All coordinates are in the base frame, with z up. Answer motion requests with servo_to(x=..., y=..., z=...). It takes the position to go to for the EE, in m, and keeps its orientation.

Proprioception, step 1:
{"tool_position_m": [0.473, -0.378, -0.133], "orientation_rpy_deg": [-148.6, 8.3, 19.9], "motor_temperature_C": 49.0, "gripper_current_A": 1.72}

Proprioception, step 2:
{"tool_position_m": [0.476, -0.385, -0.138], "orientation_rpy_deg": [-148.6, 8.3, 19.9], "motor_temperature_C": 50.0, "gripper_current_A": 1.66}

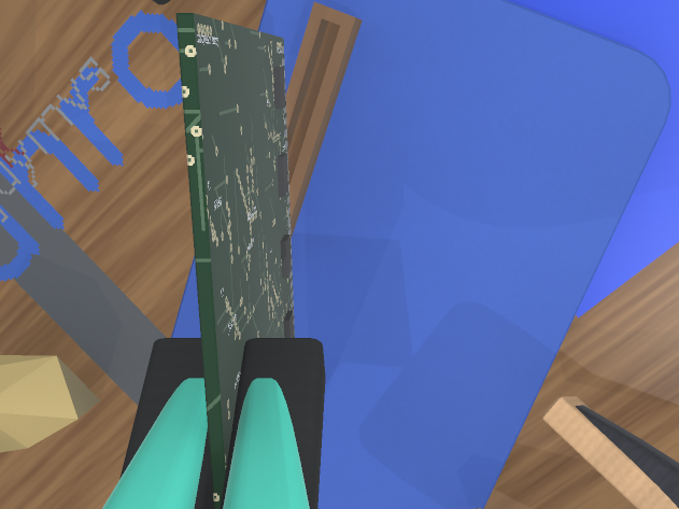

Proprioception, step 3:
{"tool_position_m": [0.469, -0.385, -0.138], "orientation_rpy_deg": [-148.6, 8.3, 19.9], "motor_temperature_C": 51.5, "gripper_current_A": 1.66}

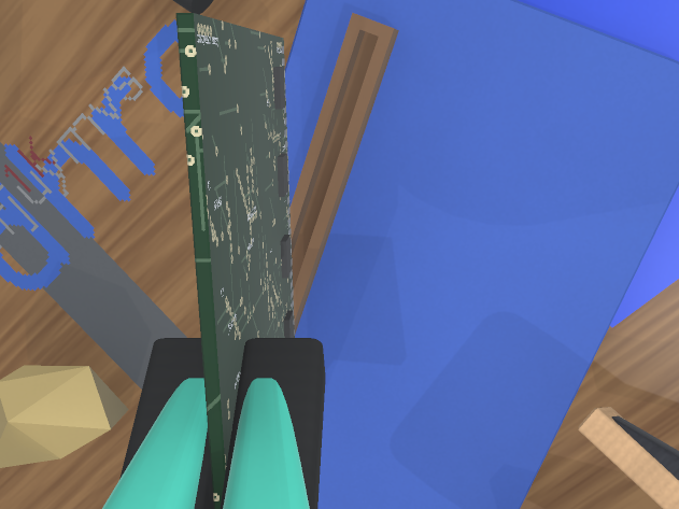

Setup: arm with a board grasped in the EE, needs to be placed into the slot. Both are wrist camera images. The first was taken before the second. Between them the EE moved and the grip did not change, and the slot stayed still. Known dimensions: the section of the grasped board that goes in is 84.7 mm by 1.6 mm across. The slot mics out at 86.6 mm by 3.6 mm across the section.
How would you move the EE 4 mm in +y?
servo_to(x=0.469, y=-0.381, z=-0.138)
